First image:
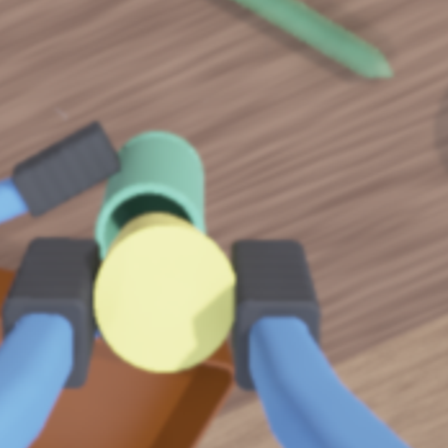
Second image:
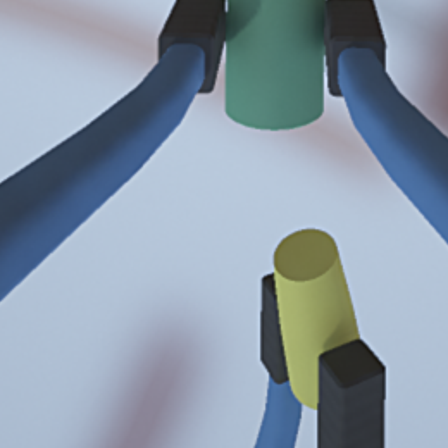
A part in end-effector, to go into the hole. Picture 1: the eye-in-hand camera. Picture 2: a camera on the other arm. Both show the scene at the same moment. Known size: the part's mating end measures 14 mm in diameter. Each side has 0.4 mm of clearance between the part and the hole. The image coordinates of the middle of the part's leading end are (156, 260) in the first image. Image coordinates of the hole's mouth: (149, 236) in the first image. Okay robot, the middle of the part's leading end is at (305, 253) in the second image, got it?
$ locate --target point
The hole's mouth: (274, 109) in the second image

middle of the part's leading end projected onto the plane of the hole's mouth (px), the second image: (307, 97)

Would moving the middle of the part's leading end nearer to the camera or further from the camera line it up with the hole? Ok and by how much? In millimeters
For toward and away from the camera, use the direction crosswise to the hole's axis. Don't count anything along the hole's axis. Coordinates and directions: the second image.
nearer, 6 mm

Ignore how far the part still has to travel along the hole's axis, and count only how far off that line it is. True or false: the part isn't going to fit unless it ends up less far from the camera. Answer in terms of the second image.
True
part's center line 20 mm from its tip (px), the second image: (322, 344)
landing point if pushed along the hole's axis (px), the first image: (163, 188)
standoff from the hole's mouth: 29 mm
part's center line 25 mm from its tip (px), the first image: (165, 296)
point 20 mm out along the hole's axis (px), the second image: (272, 223)
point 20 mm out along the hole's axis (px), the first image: (143, 290)

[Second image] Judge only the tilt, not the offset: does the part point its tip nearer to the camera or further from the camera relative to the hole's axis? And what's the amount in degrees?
nearer, 11°

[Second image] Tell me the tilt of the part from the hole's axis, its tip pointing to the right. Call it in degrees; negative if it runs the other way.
-11

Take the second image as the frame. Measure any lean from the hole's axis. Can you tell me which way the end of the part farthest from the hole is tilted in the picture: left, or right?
Right
